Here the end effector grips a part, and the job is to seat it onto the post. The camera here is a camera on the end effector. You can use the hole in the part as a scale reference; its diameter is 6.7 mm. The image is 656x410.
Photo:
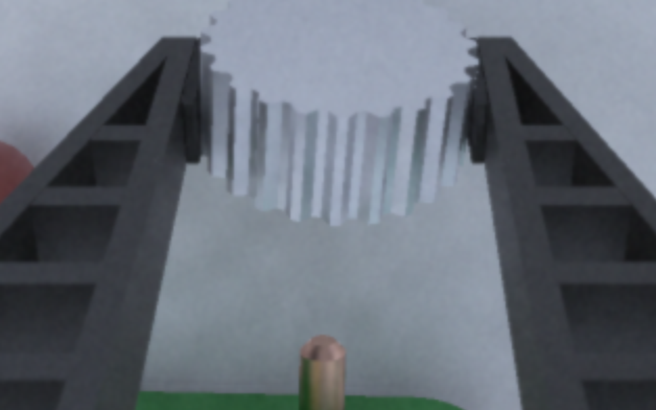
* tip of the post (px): (323, 340)
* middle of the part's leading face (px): (332, 142)
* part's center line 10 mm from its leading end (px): (337, 76)
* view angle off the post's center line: 64°
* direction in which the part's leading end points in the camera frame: [-0.07, 0.87, 0.49]
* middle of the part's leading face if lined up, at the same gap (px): (327, 130)
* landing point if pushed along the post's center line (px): (327, 358)
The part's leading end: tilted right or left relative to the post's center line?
left
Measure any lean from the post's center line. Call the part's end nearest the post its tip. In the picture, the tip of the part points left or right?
left
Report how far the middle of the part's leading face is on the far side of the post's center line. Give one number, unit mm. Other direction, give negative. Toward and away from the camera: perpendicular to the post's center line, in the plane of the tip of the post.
-5.3
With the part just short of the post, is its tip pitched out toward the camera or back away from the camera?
Back away from the camera
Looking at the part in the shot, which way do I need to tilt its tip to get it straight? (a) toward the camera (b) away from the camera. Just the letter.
a
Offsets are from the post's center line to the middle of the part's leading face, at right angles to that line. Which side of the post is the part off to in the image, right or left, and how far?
Right, 0.6 mm
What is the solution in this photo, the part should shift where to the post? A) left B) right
A
